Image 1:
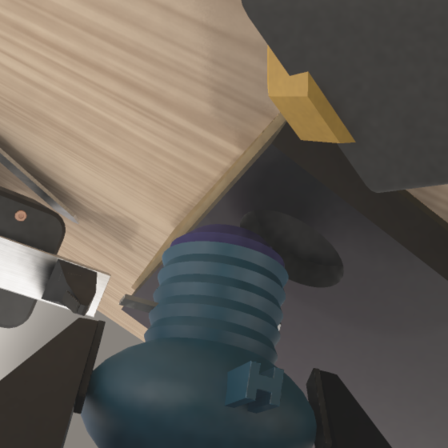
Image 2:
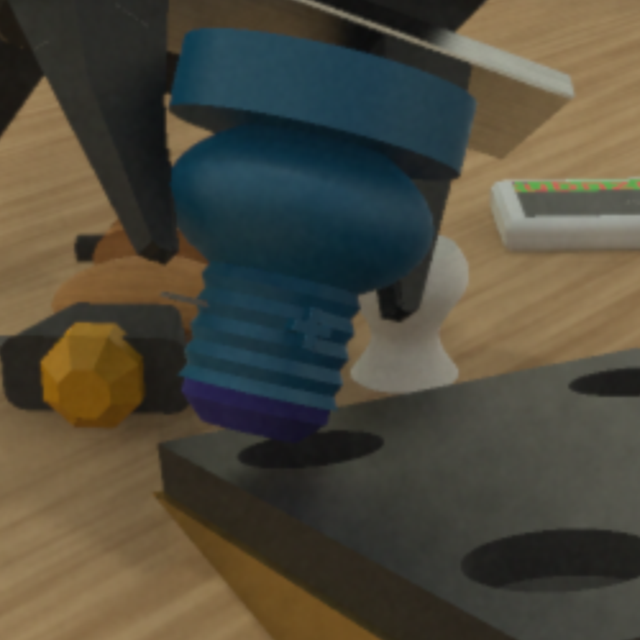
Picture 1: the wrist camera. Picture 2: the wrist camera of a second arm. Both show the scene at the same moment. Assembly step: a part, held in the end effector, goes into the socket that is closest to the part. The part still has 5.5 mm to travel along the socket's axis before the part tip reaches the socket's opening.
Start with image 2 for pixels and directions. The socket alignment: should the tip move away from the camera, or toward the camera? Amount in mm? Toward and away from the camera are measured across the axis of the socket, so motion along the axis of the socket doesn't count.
Away, 6.5 mm

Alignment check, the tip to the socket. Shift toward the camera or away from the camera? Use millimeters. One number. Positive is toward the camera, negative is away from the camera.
-6.5

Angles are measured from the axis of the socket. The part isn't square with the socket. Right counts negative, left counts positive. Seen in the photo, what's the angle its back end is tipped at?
-19.2°

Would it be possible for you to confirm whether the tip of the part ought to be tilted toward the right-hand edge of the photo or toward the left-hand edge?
It ought to be tilted toward the right-hand edge.

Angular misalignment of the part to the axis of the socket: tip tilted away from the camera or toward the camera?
Toward

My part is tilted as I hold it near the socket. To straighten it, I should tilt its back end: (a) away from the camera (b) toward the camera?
b

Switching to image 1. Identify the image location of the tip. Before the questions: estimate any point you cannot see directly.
(229, 242)

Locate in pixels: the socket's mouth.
(290, 250)

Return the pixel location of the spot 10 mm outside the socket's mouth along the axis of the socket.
(267, 287)

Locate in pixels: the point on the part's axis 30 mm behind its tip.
(203, 389)

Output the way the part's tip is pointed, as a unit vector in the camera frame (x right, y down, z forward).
[0.15, -0.88, 0.45]

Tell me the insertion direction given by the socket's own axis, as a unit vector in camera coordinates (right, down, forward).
[0.49, -0.72, 0.49]

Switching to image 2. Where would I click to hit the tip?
(249, 431)

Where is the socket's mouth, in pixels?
(310, 449)

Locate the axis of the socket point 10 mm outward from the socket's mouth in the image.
(303, 388)

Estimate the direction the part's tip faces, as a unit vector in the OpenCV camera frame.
[-0.22, 0.97, 0.03]

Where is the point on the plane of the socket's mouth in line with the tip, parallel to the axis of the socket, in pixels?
(253, 465)

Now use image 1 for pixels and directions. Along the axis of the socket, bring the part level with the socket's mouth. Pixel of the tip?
(243, 222)

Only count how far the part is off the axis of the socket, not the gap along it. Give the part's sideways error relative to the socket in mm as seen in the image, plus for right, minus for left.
-11.3 mm
